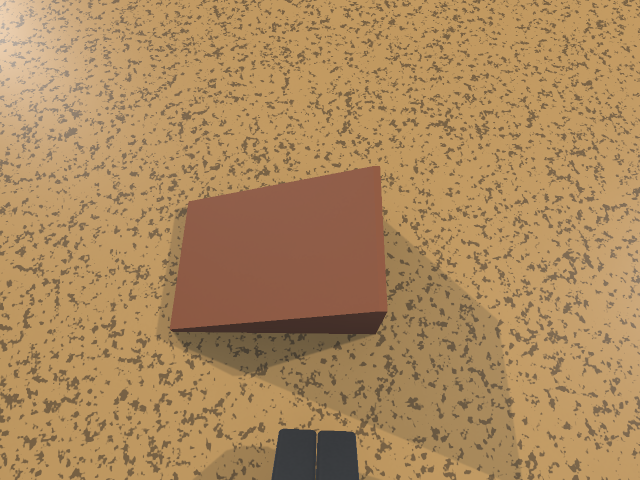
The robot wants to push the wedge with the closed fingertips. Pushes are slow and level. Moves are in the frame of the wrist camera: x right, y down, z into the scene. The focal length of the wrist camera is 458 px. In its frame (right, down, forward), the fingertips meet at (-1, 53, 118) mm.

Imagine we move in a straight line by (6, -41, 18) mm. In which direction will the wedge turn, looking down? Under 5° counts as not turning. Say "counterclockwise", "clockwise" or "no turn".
counterclockwise
